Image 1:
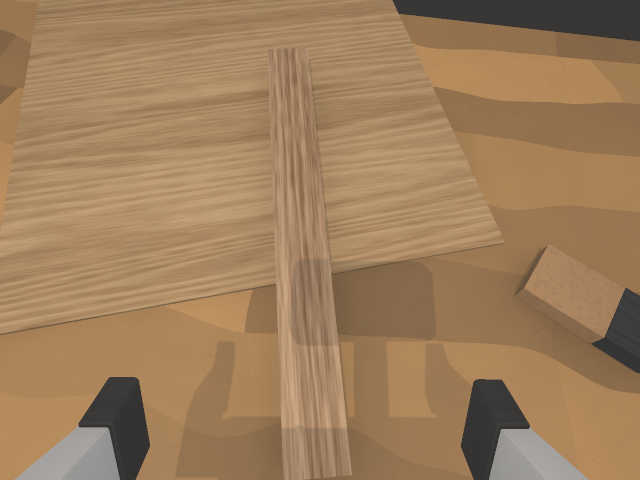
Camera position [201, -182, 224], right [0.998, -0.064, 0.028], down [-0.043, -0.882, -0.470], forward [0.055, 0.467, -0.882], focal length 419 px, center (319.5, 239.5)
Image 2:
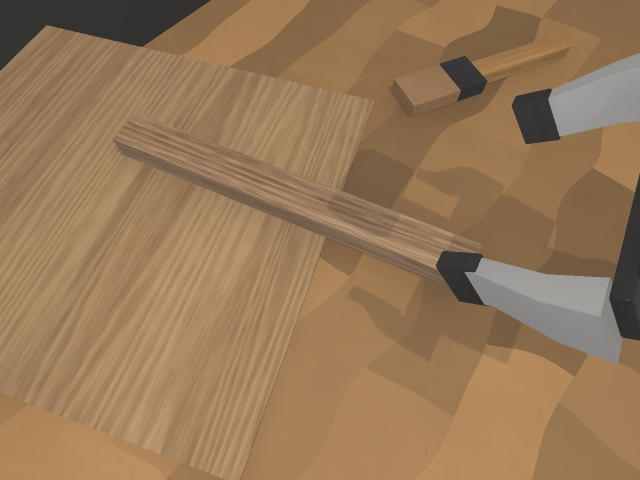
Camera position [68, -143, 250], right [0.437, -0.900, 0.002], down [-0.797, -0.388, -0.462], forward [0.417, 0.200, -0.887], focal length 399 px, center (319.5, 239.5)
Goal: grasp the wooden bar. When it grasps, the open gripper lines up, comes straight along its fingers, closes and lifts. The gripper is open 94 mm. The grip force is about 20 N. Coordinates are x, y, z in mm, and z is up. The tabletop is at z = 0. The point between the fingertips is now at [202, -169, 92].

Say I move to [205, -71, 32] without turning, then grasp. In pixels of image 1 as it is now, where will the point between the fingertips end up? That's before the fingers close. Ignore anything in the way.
[303, 224]

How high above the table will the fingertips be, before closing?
32 mm

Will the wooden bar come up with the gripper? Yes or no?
No
